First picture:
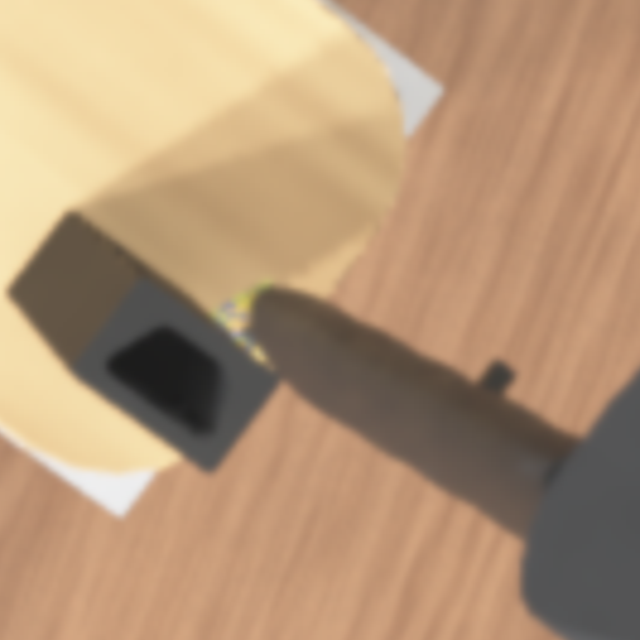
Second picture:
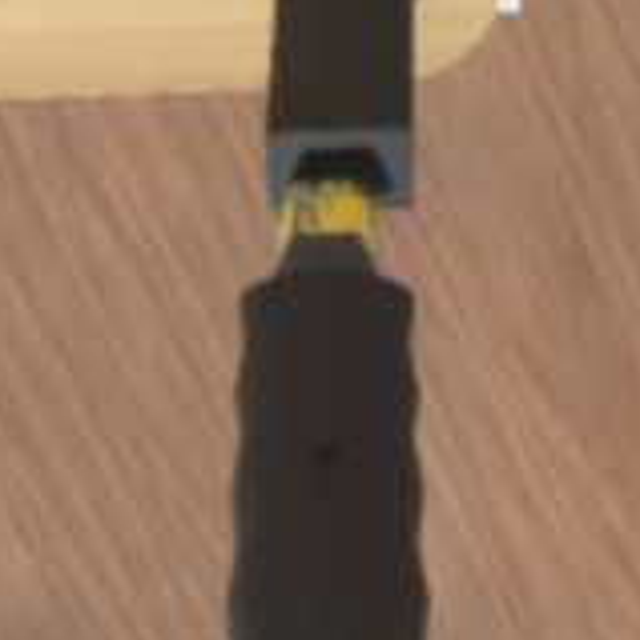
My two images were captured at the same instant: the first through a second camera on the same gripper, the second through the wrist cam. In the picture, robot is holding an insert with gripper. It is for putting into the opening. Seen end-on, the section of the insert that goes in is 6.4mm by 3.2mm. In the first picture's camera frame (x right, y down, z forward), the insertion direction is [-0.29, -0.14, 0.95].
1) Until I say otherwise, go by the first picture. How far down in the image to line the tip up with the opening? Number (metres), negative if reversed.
0.0044

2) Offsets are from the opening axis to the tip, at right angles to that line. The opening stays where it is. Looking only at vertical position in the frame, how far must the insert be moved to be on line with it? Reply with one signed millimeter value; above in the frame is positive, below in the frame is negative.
-4.4 mm

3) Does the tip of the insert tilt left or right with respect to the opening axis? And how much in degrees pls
3° left

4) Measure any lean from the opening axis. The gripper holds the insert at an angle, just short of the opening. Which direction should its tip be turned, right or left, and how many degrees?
Right, 3 degrees
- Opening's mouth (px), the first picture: [176, 377]
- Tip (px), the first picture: [276, 328]
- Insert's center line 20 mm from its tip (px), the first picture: [388, 394]
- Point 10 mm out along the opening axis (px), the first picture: [211, 413]
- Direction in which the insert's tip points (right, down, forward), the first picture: [-0.34, -0.11, 0.93]
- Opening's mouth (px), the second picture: [339, 171]
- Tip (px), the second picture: [325, 203]
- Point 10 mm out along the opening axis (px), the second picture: [336, 259]
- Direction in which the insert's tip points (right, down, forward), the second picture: [0.07, -0.51, 0.86]
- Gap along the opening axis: 0.0114 m
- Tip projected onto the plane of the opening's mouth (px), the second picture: [329, 104]
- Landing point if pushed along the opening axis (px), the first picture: [232, 291]
